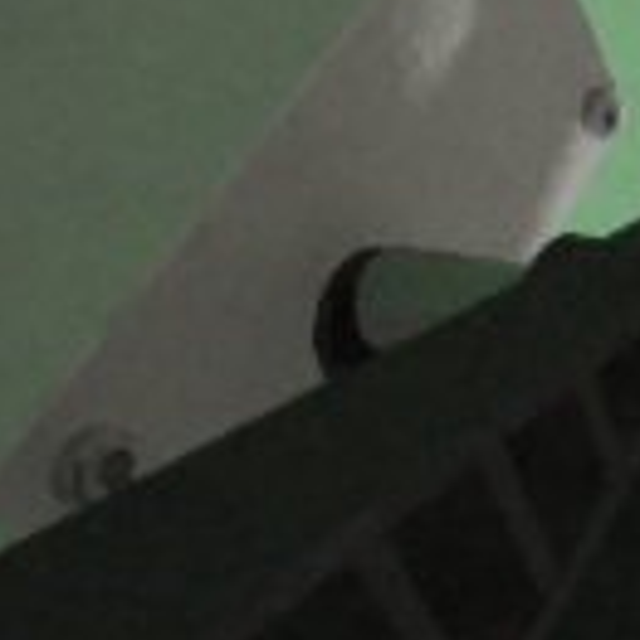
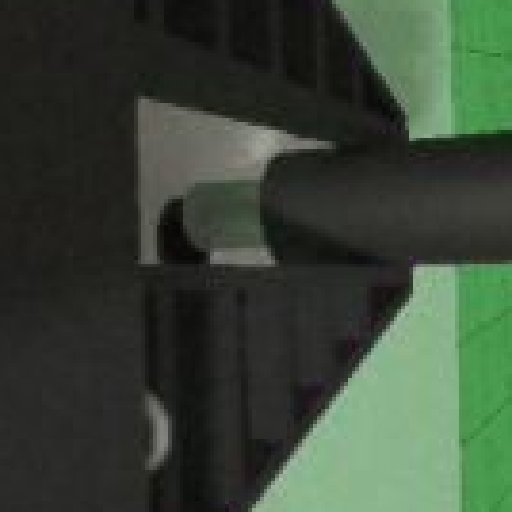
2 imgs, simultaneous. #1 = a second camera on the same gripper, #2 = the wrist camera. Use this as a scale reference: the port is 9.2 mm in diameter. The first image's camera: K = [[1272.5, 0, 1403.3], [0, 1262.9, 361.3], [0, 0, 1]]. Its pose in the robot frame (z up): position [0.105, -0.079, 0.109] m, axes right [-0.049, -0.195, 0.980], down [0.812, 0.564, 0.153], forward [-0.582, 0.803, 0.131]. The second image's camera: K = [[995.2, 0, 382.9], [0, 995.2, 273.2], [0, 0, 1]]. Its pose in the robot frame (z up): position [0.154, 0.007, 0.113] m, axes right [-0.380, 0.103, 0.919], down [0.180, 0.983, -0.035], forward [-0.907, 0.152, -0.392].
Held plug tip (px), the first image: (376, 294)
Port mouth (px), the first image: (368, 320)
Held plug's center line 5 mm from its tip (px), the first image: (442, 304)
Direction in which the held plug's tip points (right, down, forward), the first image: [-0.98, -0.15, -0.13]
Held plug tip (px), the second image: (194, 217)
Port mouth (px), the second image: (184, 243)
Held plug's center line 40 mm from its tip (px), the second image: (490, 197)
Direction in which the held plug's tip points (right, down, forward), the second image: [-0.92, 0.04, 0.39]
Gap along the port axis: 1.7 mm
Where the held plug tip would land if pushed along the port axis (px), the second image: (183, 218)
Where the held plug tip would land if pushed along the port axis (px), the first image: (353, 291)
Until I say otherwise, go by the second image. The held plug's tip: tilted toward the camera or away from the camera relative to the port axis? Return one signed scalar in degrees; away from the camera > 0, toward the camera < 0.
0.0
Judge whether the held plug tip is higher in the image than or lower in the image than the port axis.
Higher
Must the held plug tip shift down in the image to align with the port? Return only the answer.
Yes
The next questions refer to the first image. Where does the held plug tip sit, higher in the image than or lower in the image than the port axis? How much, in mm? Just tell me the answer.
Higher, 2.1 mm
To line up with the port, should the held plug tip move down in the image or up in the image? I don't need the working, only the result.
Down
